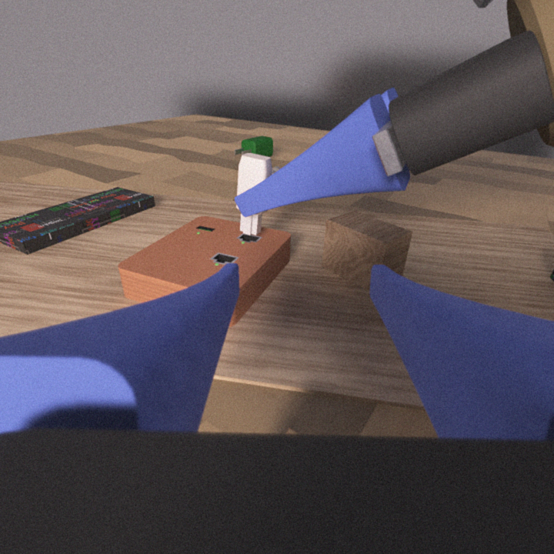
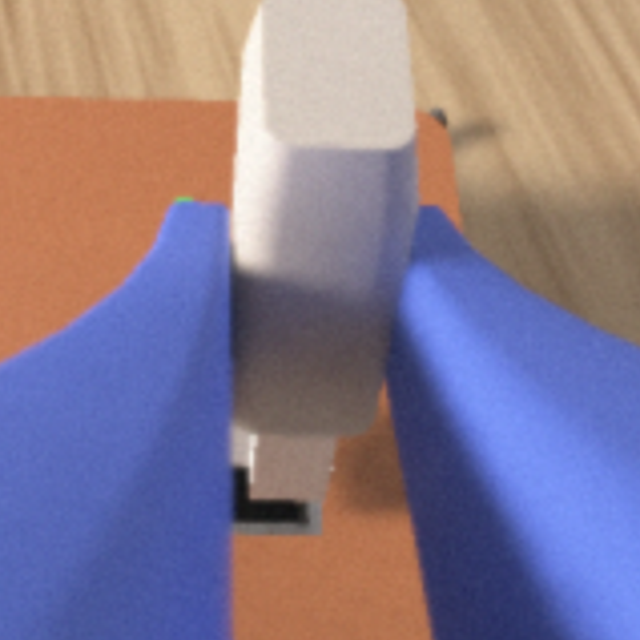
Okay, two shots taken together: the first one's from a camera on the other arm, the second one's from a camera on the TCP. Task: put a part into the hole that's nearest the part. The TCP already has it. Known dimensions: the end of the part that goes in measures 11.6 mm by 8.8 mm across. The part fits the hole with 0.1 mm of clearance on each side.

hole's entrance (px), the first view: (249, 237)
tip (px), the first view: (250, 231)
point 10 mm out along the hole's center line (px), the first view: (249, 223)
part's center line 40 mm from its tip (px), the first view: (255, 169)
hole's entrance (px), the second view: (269, 469)
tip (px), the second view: (286, 444)
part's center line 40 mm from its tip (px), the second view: (327, 137)
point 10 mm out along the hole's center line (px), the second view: (274, 400)
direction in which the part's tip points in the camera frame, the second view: [-0.02, 0.62, 0.79]
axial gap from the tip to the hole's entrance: 4.0 mm
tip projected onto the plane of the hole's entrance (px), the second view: (284, 471)
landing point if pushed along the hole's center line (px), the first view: (250, 237)
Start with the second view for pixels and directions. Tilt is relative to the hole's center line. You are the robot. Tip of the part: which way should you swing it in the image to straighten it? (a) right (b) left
a
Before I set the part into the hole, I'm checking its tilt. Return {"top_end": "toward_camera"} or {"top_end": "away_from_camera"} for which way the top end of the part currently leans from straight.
{"top_end": "toward_camera"}
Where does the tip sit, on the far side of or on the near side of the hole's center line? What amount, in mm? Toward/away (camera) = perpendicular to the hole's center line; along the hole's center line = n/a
0.0 mm
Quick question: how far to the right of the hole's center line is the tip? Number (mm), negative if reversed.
1.3
